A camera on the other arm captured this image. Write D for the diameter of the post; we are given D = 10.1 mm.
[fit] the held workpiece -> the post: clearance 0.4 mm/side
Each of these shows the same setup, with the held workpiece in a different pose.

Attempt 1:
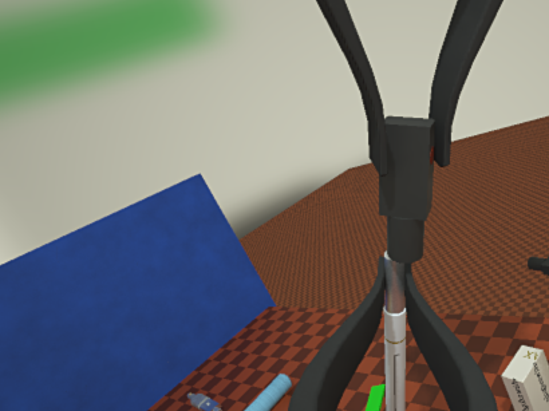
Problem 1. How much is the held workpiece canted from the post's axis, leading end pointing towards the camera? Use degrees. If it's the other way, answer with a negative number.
3

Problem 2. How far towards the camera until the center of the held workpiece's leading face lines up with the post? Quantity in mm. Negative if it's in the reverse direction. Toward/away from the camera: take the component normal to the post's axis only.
-3.1
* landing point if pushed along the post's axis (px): [405, 258]

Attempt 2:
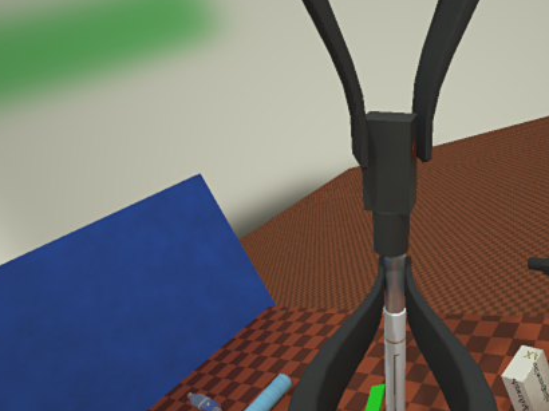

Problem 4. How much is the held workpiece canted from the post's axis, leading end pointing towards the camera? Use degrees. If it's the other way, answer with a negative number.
2

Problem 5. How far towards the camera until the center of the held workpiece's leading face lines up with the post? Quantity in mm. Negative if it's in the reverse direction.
-0.6
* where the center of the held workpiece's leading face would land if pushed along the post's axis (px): [391, 255]

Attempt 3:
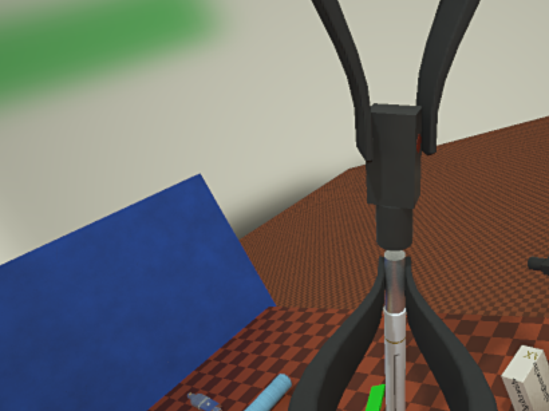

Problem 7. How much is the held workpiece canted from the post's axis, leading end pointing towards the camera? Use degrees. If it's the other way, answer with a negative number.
0

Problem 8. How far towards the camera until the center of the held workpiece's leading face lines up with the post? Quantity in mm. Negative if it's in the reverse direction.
0.0
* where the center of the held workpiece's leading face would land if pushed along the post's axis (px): [394, 254]

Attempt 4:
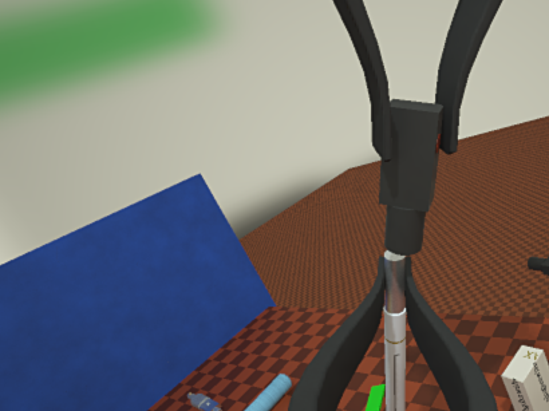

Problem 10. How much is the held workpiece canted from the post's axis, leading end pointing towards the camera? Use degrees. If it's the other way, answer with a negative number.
1

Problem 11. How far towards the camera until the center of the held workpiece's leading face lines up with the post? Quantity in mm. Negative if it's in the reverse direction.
-8.7
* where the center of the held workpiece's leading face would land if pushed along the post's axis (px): [403, 265]
